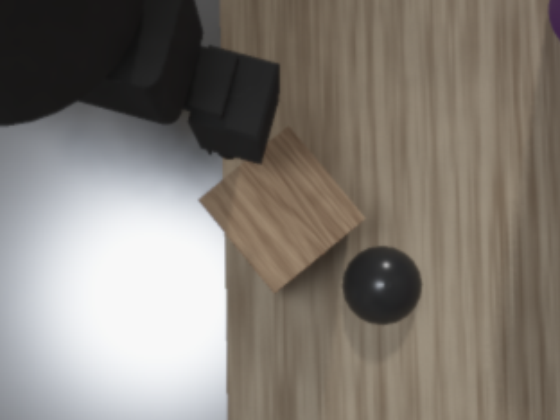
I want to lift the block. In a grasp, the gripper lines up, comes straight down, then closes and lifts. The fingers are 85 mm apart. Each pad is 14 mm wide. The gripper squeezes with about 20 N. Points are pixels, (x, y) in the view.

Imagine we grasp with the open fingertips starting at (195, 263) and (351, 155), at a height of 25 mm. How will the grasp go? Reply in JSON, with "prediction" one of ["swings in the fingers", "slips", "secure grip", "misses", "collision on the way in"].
{"prediction": "secure grip"}
